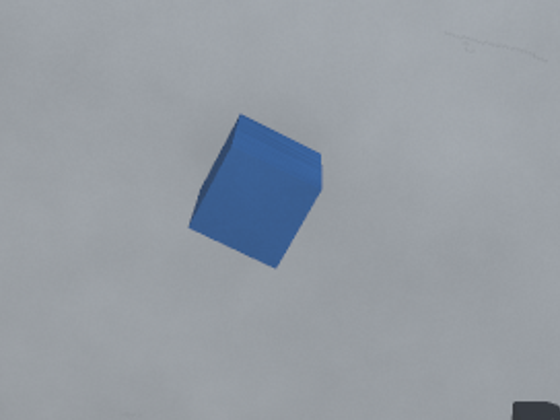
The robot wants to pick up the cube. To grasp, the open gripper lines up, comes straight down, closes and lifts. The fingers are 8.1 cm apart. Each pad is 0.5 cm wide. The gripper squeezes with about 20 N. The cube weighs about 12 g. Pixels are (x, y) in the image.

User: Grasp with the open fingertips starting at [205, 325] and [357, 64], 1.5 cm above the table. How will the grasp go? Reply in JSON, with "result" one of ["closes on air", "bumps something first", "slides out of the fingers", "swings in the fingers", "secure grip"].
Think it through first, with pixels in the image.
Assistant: Way in: clear.
The fingers overlap it by 0.9 cm from their tips.
Width at the pads: 2.3 cm
Once gripped, the pads press on it head-on.
Weight: about 12 g
Center of mass: [257, 189], 0.5 cm horizontally from the middle of where it's gripped
The pads can hold that.
Answer: {"result": "secure grip"}
